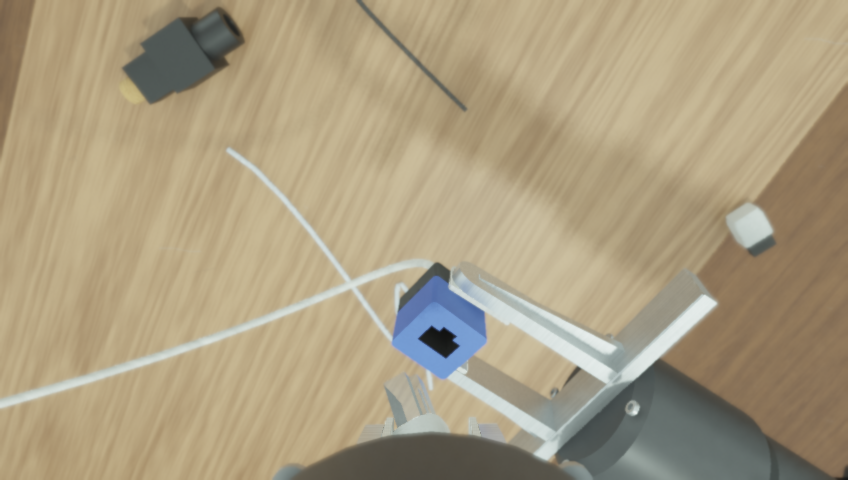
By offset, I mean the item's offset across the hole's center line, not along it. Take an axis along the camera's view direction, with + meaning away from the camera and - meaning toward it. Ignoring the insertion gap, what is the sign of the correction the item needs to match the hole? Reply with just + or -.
+

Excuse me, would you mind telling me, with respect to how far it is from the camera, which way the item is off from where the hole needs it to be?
Too near the camera

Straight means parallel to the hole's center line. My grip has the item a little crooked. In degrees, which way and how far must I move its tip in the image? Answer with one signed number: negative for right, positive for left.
-21.9°

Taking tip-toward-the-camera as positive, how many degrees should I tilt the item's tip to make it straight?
-8.9 degrees

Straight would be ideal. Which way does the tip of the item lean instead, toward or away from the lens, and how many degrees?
Toward the lens, 8.9°

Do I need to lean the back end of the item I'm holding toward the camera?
Yes.

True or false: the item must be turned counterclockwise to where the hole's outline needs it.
True

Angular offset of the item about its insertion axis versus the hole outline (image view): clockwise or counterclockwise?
clockwise

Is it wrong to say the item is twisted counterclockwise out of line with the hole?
Yes

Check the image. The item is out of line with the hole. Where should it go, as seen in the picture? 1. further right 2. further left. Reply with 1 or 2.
1

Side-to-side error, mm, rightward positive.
-9.6 mm

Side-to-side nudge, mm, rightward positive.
9.6 mm
